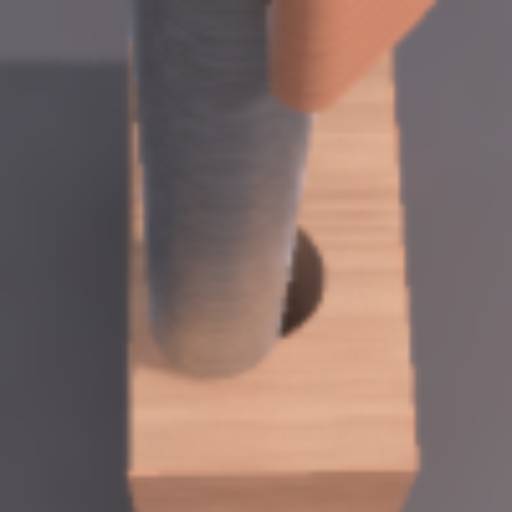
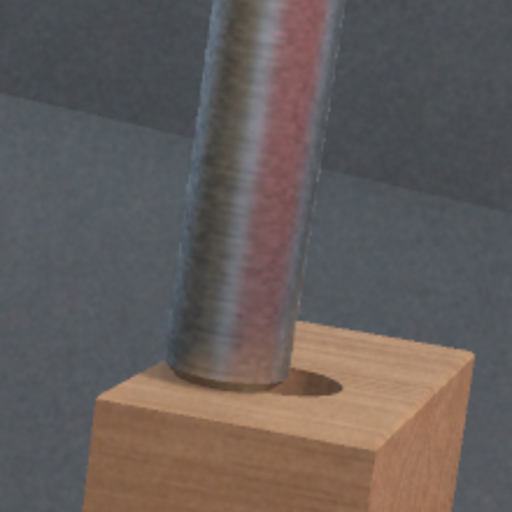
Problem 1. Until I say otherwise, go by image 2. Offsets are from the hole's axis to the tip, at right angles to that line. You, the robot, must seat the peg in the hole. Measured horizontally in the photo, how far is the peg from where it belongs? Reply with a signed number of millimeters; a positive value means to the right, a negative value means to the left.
-7.1 mm
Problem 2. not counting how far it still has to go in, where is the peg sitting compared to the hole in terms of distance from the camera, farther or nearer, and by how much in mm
nearer, 5.9 mm
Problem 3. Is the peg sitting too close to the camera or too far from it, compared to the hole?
Too close
